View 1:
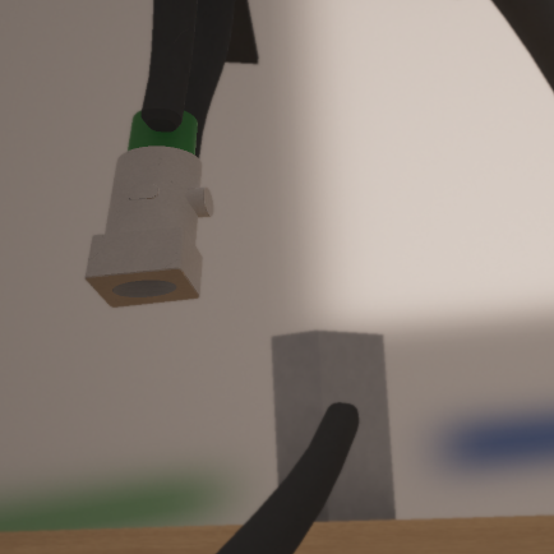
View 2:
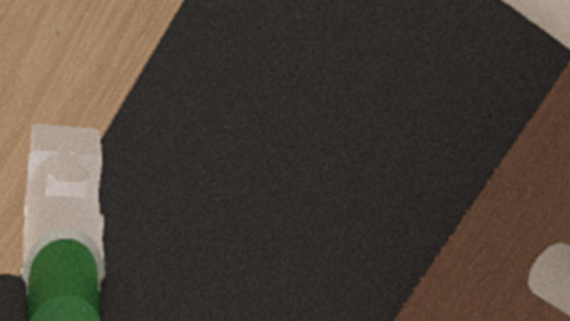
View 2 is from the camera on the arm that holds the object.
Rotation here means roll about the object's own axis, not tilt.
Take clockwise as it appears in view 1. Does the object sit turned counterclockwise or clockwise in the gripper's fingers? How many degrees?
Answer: Counterclockwise, 6°
